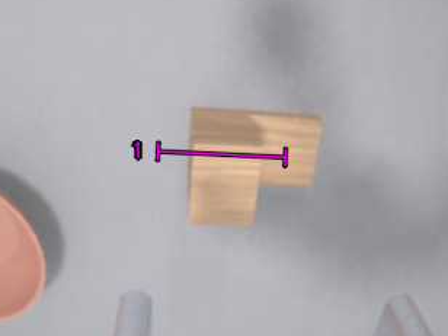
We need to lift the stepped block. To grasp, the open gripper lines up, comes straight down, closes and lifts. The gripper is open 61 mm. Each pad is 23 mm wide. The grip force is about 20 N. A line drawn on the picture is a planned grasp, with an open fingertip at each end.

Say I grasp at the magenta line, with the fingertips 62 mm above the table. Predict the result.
The fingers miss it, and close on air.
